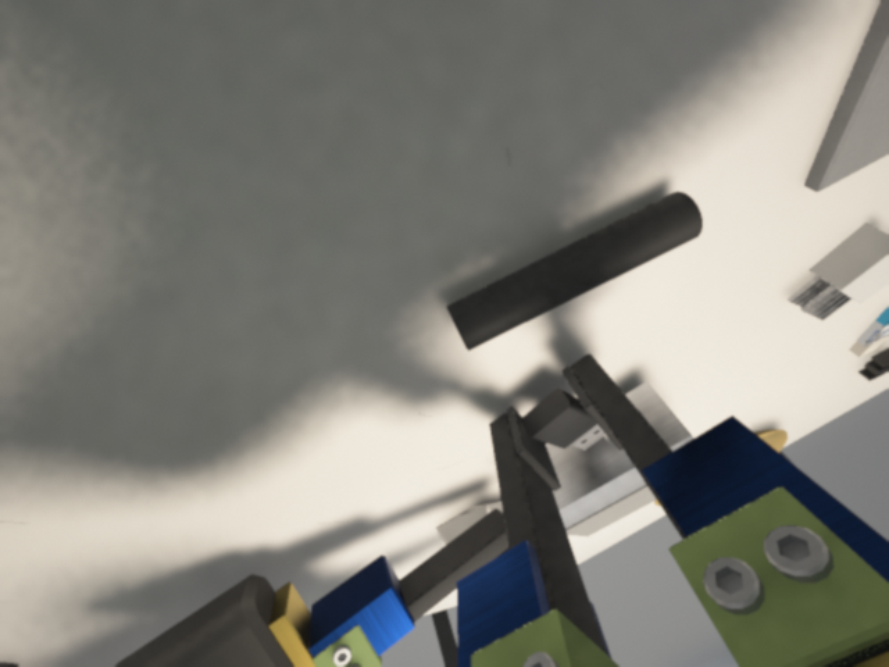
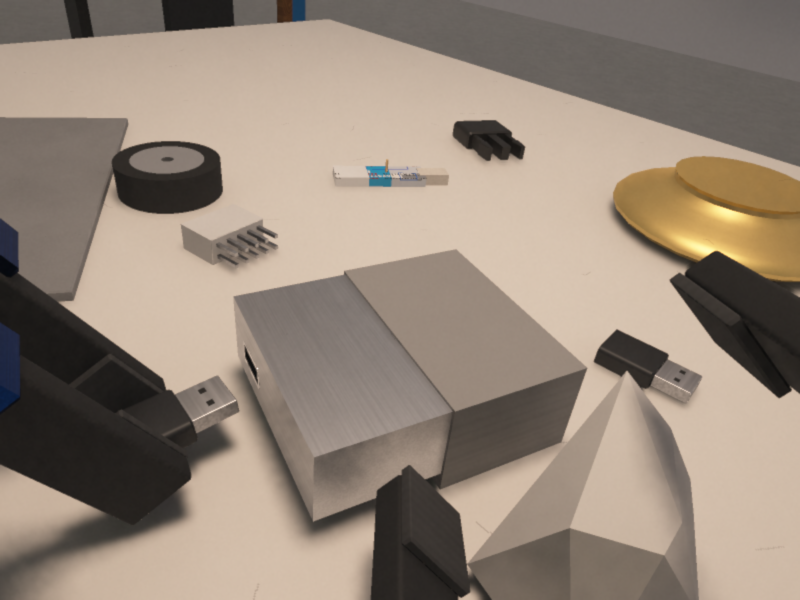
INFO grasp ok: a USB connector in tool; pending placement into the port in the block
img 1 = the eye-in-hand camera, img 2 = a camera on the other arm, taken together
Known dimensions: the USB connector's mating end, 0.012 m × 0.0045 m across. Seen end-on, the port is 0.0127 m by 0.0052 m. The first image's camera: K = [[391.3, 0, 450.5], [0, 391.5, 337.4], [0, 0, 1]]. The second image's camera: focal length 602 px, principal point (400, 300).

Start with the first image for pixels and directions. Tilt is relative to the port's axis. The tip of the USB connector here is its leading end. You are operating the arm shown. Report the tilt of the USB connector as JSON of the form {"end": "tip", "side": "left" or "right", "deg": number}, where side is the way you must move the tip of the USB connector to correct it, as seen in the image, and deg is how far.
{"end": "tip", "side": "left", "deg": 11}
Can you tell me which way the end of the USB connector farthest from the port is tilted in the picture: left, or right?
Left
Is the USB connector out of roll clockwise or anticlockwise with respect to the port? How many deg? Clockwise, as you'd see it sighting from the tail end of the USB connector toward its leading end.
Anticlockwise, 2°
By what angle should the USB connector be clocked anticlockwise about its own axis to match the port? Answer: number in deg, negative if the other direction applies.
-2
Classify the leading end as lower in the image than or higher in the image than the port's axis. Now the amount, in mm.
Lower, 3 mm
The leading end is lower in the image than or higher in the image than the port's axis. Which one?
Lower
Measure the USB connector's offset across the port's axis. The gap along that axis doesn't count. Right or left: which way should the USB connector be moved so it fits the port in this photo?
right
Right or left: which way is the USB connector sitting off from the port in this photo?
left
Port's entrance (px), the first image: (623, 426)
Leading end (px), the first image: (594, 434)
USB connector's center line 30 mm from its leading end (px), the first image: (545, 413)
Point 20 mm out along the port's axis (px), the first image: (609, 411)
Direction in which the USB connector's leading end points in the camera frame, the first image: [0.70, 0.35, 0.62]
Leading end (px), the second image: (228, 393)
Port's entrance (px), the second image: (251, 364)
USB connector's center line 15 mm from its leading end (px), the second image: (172, 419)
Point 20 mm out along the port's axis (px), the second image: (176, 382)
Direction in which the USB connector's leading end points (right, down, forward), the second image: [0.79, -0.37, 0.49]
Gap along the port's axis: 9 mm
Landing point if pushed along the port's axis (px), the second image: (260, 384)
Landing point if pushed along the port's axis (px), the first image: (601, 439)
